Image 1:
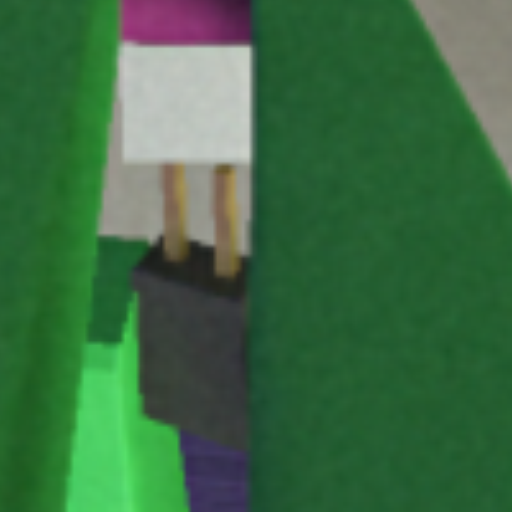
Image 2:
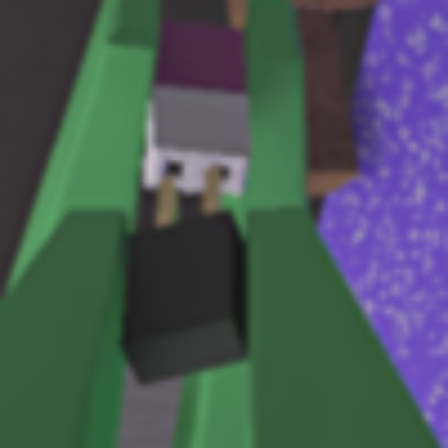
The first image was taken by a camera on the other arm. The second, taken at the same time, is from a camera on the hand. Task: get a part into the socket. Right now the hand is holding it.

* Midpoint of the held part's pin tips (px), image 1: [198, 162]
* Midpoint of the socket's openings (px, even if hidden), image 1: [187, 144]
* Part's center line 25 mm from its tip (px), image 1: [206, 401]
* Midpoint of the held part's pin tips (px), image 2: [191, 177]
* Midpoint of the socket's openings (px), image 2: [198, 171]
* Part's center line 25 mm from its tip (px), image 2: [184, 342]
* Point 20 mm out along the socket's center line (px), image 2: [199, 297]
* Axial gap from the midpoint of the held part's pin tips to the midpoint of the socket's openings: 2.3 mm
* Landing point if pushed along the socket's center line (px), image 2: [191, 164]
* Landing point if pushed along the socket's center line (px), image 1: [198, 139]
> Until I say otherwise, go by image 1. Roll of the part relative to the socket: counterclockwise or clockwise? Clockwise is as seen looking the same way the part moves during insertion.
Counterclockwise
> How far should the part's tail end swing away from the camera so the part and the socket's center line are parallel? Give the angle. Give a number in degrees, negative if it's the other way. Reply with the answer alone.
0
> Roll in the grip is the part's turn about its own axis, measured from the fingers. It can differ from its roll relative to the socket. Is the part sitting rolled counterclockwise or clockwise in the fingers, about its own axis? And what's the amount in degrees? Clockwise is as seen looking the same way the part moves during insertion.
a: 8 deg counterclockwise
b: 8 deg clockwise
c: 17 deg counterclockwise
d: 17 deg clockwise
c
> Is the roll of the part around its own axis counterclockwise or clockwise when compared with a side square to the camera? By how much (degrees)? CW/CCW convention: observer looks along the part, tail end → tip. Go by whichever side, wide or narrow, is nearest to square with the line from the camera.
Hard to tell from this view: probably between 7 deg counterclockwise and 36 deg counterclockwise. A closer look or another angle would help.
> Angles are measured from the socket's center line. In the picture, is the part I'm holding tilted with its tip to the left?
Yes
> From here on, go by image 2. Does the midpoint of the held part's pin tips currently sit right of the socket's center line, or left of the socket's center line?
Left
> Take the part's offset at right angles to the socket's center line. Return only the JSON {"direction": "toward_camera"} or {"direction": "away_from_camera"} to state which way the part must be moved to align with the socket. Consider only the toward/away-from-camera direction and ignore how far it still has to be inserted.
{"direction": "away_from_camera"}
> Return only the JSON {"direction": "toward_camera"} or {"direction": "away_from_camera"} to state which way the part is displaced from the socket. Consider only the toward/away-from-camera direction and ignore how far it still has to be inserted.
{"direction": "toward_camera"}
